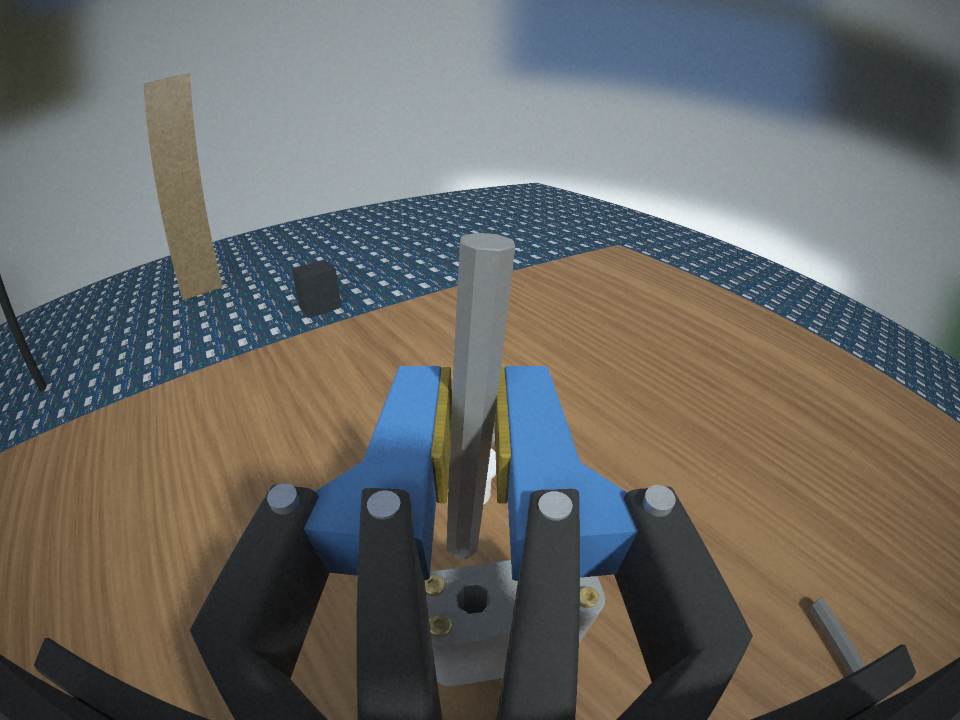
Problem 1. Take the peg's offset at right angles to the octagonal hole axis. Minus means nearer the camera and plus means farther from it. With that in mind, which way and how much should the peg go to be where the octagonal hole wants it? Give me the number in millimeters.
-13.3 mm

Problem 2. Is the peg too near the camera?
No

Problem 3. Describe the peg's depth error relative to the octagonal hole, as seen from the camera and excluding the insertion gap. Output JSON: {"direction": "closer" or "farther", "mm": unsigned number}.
{"direction": "farther", "mm": 13.3}

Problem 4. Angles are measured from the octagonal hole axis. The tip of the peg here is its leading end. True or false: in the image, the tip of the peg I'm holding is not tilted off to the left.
False

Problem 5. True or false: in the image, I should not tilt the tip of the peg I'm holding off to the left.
True

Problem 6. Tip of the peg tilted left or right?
Left

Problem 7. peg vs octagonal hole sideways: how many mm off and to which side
3.0 mm, left

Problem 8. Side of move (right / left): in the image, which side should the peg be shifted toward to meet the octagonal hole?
Right
